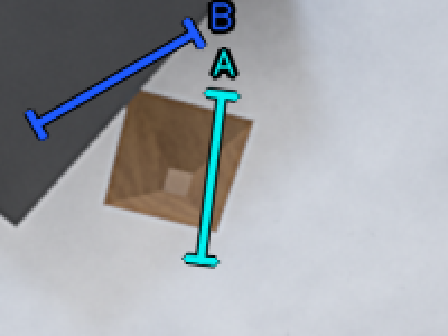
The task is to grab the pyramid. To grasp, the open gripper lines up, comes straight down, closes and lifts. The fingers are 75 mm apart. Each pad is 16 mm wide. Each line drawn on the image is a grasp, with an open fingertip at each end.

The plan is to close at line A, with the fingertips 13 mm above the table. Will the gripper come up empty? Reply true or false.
true
